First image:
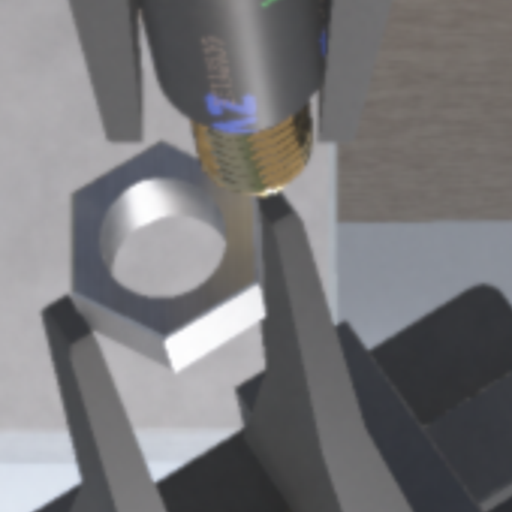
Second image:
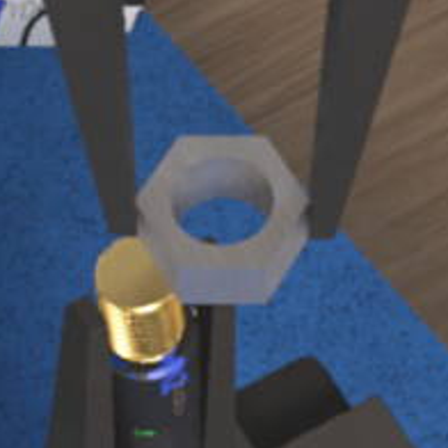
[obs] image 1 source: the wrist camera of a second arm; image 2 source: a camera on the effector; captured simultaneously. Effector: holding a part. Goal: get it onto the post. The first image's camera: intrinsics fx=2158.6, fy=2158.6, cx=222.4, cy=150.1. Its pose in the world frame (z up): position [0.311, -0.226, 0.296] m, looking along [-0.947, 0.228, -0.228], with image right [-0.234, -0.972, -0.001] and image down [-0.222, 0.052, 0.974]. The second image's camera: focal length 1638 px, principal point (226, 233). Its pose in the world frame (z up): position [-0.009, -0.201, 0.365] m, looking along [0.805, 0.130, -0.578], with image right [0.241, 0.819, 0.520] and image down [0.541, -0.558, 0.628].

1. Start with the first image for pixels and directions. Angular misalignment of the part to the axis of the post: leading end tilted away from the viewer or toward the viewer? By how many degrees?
2° toward

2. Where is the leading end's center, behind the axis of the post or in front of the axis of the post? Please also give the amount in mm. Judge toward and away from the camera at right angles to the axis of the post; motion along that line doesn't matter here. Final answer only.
3.1 mm in front

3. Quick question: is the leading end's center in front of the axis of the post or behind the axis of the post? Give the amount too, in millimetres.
3.1 mm in front

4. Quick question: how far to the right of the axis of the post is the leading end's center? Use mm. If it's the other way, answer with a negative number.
-9.3
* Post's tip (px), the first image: (255, 143)
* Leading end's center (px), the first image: (163, 237)
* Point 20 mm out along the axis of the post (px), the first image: (271, 240)
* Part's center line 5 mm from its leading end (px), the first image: (169, 258)
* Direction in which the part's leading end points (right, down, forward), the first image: [-0.08, -0.40, -0.91]
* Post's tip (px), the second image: (137, 272)
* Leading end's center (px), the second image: (223, 240)
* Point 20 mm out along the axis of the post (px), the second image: (128, 186)
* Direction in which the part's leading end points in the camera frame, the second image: [0.02, 0.50, 0.87]
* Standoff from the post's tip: 7.5 mm
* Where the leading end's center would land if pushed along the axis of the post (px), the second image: (223, 270)
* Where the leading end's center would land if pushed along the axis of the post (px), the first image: (152, 200)

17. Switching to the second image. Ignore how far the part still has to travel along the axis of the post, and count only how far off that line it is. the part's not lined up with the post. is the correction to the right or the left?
to the left

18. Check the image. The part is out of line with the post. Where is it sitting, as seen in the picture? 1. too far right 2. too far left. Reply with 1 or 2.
1
